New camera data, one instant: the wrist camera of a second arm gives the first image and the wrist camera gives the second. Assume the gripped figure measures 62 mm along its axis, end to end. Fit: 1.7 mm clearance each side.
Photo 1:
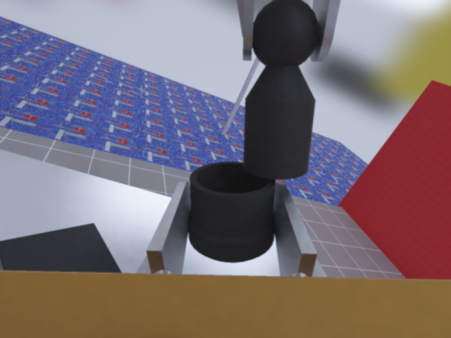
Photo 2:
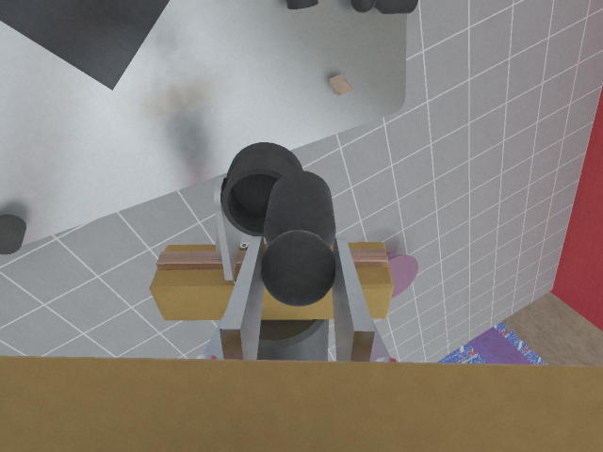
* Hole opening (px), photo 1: (232, 176)
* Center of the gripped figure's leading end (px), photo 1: (274, 168)
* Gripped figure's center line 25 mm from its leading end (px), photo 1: (279, 107)
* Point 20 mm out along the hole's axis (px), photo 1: (233, 128)
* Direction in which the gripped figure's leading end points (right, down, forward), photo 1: [-0.01, 0.94, 0.33]
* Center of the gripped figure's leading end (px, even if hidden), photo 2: (300, 199)
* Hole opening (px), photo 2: (261, 205)
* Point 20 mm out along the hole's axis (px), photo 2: (256, 229)
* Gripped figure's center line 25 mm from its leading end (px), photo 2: (299, 228)
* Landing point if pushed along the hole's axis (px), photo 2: (300, 196)
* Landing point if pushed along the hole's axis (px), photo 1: (274, 173)
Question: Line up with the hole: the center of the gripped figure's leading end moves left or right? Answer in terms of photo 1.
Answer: Left
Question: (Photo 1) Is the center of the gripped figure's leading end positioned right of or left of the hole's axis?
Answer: Right
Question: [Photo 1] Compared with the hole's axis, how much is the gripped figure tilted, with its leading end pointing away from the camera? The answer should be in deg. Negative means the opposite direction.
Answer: -2.9
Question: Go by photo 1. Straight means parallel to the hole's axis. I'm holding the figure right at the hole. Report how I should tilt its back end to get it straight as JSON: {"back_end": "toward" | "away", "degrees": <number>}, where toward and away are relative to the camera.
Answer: {"back_end": "toward", "degrees": 2.9}
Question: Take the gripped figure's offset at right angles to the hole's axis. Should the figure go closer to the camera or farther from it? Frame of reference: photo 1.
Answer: Closer
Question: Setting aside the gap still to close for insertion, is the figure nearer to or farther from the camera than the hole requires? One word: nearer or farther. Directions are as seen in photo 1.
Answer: farther
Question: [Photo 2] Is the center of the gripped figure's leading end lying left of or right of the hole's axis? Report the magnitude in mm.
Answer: 16.7 mm right
